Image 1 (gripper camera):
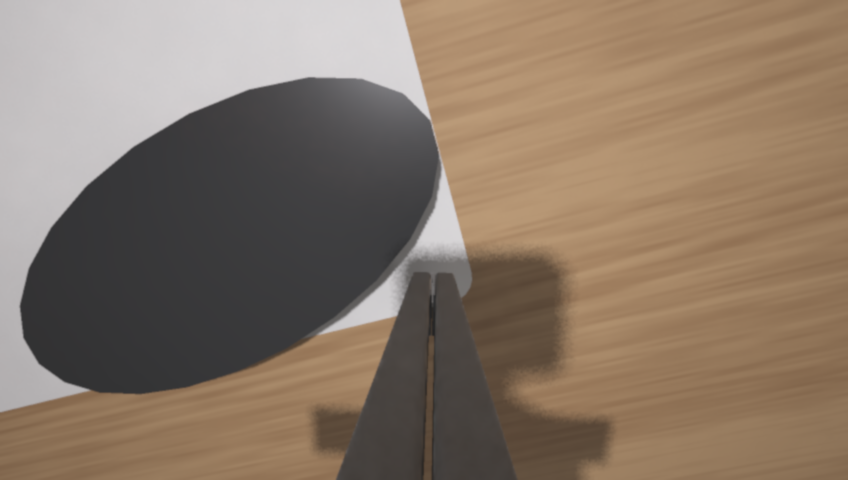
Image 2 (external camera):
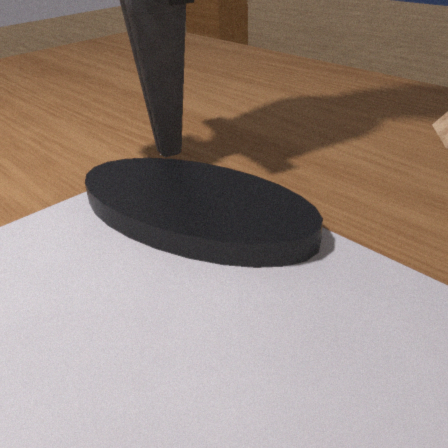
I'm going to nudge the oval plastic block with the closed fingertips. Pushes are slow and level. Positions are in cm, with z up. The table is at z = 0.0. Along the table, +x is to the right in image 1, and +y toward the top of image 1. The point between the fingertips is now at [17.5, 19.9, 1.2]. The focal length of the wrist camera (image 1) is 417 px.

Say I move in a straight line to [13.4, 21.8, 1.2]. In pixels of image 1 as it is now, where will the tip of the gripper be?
[321, 240]

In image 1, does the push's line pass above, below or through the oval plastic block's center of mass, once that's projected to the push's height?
Above it

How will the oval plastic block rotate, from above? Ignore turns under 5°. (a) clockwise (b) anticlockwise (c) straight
b
